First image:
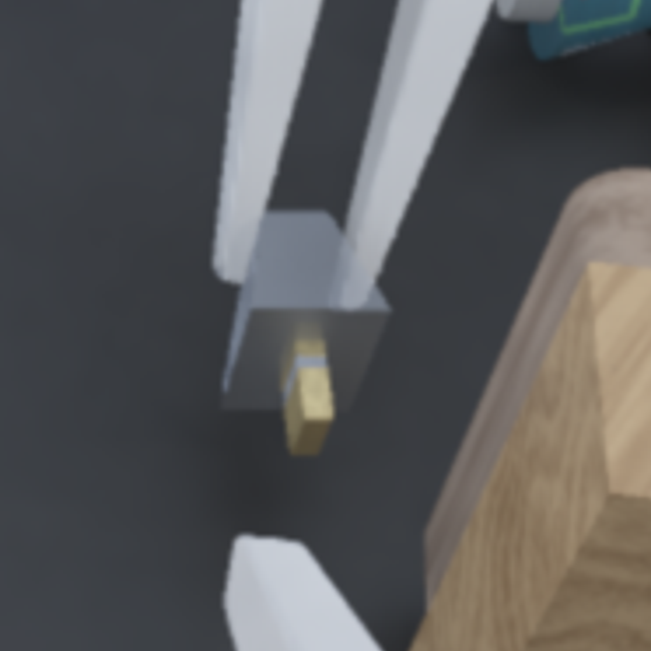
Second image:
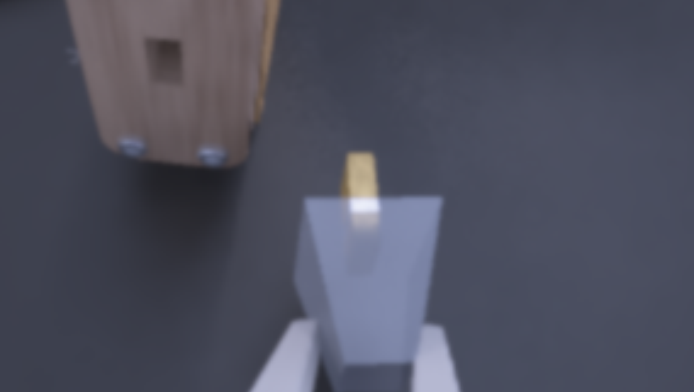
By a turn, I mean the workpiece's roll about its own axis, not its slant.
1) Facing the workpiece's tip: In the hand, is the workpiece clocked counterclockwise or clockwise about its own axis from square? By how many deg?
Counterclockwise, 10°

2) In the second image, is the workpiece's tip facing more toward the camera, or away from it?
Away
